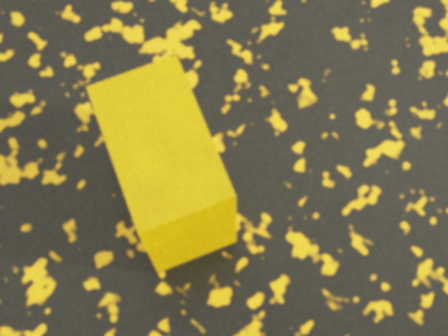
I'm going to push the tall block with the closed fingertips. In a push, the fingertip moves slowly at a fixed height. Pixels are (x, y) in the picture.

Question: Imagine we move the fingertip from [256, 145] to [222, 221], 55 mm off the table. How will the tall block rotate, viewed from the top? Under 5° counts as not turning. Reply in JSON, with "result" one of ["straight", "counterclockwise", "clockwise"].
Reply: {"result": "clockwise"}
